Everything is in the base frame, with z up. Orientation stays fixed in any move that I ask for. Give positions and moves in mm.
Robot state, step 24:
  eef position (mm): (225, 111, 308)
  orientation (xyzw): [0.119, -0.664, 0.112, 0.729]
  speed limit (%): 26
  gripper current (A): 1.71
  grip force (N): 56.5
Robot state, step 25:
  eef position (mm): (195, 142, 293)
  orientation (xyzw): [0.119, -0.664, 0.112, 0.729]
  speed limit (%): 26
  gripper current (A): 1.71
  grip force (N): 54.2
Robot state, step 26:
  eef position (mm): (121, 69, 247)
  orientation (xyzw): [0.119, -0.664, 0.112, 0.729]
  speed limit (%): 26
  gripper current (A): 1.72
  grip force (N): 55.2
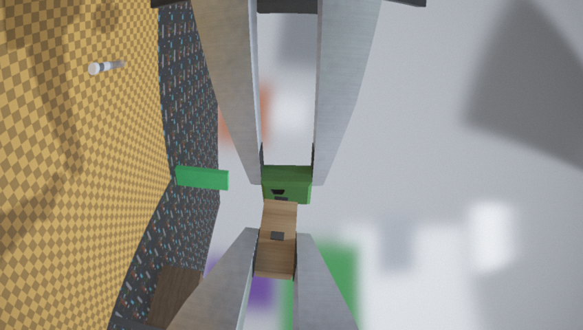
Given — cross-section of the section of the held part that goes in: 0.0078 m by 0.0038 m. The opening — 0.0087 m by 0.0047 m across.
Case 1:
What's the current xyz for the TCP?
(121, 69, 247)
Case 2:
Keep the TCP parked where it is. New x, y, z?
(121, 69, 247)
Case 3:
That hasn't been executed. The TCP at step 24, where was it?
(225, 111, 308)
